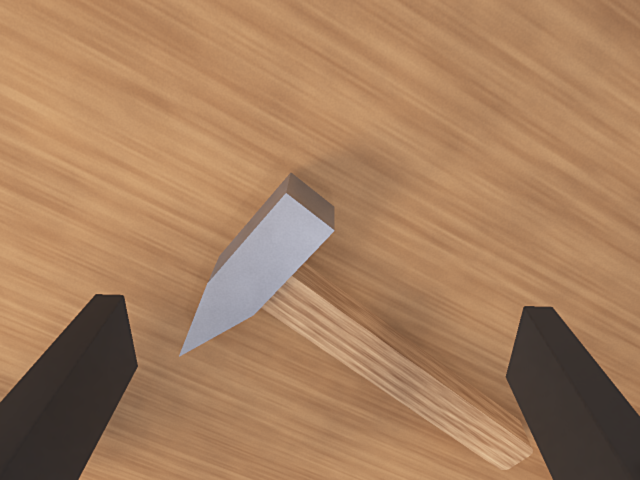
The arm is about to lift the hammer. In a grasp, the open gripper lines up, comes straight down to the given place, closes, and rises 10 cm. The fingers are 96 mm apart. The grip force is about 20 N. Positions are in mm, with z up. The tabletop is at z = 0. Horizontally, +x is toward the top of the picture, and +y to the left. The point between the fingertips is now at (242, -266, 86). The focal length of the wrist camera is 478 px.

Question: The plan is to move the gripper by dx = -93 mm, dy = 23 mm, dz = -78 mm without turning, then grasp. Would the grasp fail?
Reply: Yes

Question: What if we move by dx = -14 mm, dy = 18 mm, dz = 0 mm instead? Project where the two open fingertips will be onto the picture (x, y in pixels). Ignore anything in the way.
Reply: (73, 374) and (435, 385)

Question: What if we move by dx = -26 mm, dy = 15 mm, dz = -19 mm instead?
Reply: (121, 361) and (430, 370)
